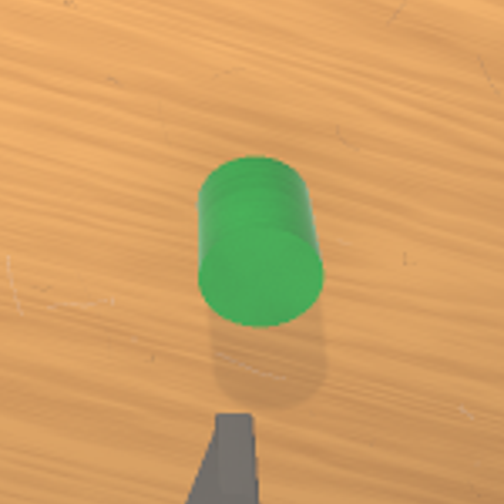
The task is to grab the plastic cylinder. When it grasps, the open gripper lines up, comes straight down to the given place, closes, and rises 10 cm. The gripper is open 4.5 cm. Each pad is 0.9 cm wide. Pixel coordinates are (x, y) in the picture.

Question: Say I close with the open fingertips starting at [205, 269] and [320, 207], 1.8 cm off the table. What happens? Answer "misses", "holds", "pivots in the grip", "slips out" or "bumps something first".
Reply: holds
